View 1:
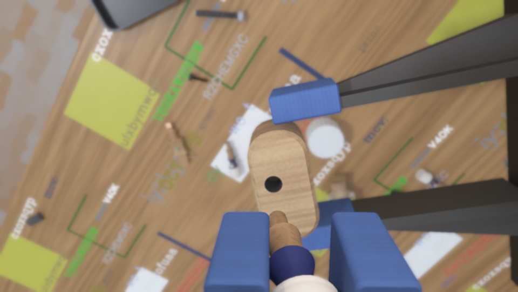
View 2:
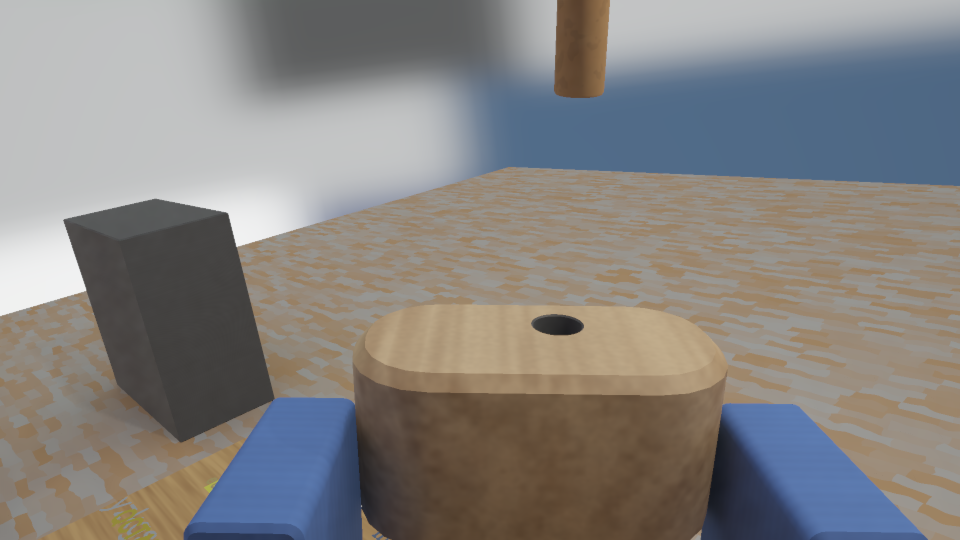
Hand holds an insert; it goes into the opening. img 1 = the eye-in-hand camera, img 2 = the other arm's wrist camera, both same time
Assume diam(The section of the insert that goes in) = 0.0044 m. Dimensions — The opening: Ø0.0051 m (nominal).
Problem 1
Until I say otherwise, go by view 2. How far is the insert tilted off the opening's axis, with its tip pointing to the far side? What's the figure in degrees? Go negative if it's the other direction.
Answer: 7
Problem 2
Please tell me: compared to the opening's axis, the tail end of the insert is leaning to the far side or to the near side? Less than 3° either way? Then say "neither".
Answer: near side
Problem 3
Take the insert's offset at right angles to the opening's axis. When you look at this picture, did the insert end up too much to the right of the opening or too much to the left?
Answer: right
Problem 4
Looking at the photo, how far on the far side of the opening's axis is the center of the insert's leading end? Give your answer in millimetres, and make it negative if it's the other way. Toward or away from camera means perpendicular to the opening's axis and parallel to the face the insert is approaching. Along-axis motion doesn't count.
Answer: -0.8
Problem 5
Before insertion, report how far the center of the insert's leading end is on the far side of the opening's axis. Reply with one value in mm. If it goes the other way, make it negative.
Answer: -0.8
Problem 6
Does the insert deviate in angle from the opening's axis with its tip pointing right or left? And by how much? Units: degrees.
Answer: 0°
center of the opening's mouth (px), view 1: (273,184)
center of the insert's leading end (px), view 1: (277,218)
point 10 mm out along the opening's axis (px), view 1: (273,198)
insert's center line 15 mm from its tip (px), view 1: (287,255)
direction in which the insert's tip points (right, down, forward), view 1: [-0.09, -0.28, 0.96]
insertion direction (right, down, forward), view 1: [0.04, -0.28, 0.96]
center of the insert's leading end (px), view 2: (578,93)
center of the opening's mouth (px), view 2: (557,324)
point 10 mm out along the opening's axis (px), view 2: (562,230)
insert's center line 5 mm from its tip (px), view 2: (581,34)
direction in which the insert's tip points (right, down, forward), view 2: [0.01, 0.90, 0.44]
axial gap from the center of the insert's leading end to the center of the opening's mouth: 23.0 mm
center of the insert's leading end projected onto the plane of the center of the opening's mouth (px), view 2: (565,328)
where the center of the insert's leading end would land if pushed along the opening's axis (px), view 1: (275,181)
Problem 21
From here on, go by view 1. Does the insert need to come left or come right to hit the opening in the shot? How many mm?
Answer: Left, 0.8 mm
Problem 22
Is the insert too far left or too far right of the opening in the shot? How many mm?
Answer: Right, 0.8 mm
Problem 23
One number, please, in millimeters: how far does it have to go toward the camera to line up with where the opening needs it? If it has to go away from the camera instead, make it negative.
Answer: -0.9 mm
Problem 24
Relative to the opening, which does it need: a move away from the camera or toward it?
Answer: away
